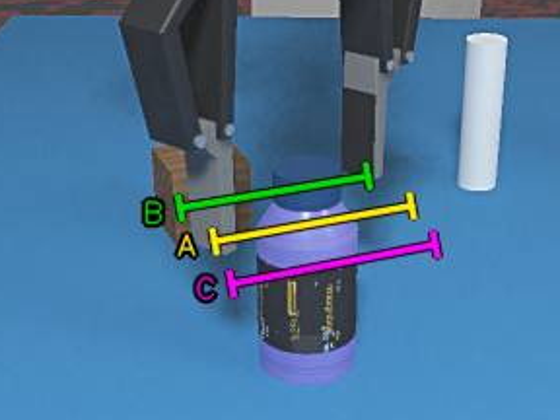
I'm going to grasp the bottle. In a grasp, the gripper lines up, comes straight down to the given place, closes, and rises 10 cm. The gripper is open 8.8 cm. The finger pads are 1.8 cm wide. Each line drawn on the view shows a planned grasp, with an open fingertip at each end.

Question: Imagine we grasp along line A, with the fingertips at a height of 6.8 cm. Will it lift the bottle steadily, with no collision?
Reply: Yes.
